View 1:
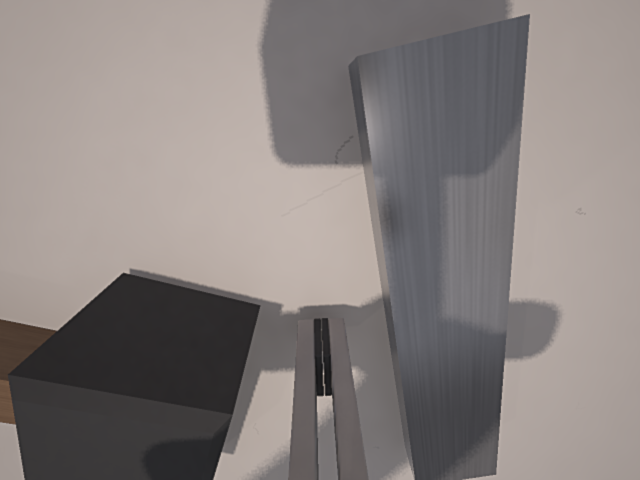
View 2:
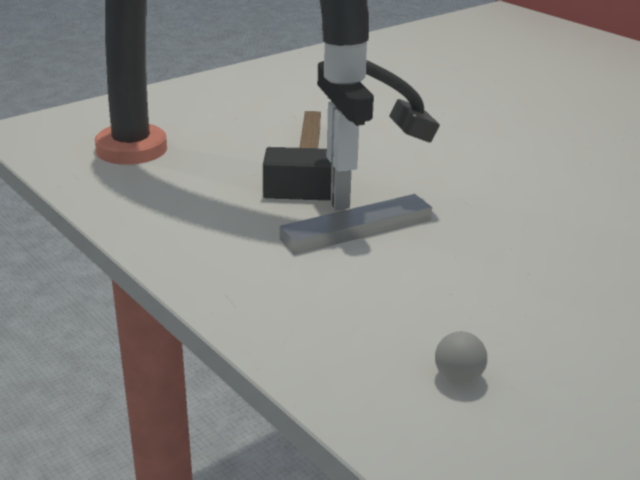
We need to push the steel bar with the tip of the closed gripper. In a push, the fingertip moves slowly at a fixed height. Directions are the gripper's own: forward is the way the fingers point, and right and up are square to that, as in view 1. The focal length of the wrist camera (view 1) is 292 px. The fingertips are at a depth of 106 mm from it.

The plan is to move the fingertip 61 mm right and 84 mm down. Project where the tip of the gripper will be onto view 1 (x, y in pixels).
(453, 463)

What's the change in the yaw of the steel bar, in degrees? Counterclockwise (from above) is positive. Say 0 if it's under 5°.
14
